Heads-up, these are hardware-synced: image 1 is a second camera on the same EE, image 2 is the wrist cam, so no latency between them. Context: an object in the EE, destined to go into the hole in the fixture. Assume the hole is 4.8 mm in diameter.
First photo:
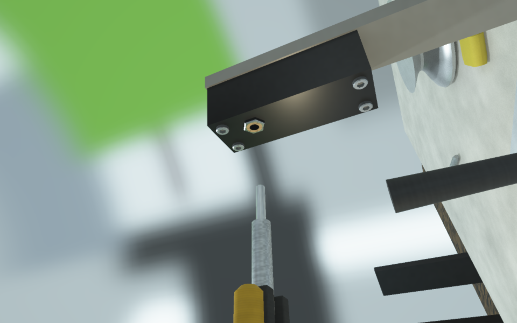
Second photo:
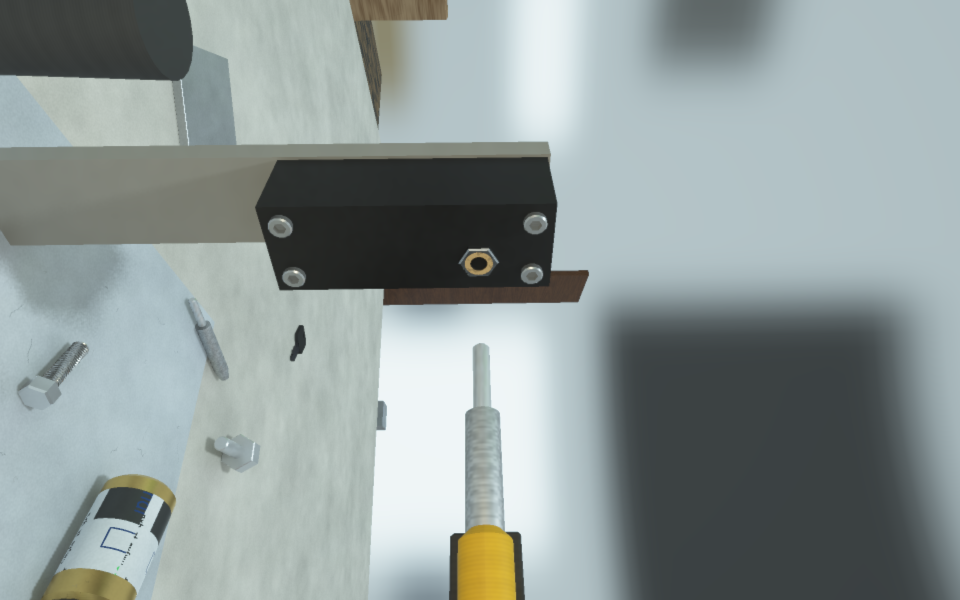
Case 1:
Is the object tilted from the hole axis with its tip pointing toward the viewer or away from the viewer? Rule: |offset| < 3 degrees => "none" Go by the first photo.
Away
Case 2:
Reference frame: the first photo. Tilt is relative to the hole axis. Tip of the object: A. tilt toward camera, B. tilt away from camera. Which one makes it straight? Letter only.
A
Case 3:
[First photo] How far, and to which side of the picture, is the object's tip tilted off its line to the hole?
3° to the right
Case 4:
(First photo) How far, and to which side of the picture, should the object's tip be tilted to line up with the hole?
3° to the left
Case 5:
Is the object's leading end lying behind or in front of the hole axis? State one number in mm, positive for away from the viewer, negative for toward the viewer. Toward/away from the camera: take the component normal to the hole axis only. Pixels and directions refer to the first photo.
0.4
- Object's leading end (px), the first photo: (260, 186)
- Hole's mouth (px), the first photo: (254, 127)
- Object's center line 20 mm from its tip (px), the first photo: (261, 227)
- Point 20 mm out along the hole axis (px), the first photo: (257, 162)
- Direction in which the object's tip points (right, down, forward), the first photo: [-0.02, -0.77, 0.63]
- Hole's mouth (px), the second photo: (478, 263)
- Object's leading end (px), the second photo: (480, 346)
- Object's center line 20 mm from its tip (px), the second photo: (482, 423)
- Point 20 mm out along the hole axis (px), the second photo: (480, 313)
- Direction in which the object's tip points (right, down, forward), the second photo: [-0.02, -0.77, 0.63]
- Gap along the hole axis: 31.9 mm
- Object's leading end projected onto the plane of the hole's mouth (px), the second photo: (478, 262)
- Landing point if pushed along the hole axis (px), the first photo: (254, 127)
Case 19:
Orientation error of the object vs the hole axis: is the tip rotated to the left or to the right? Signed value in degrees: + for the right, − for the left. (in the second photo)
0
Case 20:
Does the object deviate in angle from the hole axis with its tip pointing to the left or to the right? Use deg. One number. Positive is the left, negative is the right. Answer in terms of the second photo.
0
